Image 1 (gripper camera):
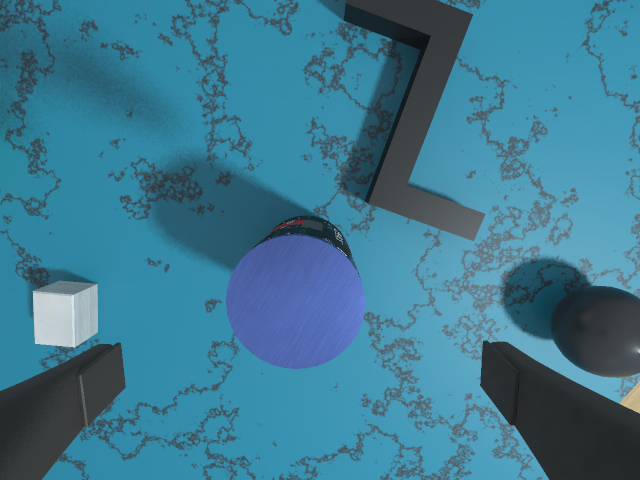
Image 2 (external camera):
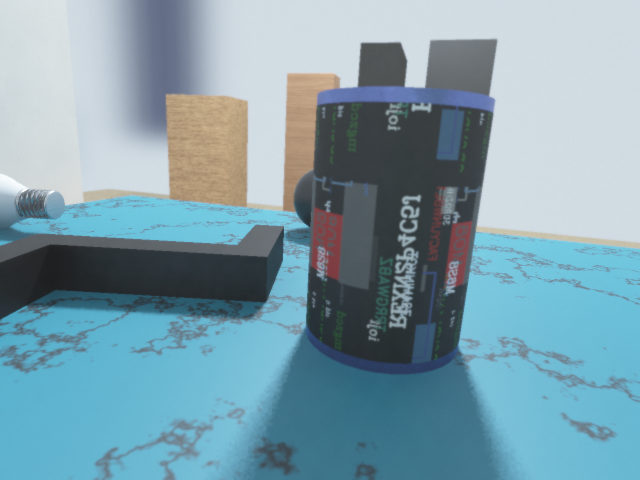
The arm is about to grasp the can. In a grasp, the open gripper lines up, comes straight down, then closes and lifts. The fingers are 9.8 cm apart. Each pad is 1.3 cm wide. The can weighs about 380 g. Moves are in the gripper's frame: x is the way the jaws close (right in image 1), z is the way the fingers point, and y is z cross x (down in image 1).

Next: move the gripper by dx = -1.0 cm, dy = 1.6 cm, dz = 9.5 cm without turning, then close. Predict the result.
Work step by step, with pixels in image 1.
Open fingertips: [205, 303] and [386, 302]
Their height above the table: 10.6 cm
Way in: clear.
The fingers overlap it by 0.4 cm from their tips.
Width at the pads: 7.3 cm
Once gripped, the pads press on it head-on.
Weight: about 380 g
Center of mass: [301, 277], 0.2 cm horizontally from the middle of where it's gripped
The pads can hold that.
Answer: It's held firmly, and lifts cleanly.
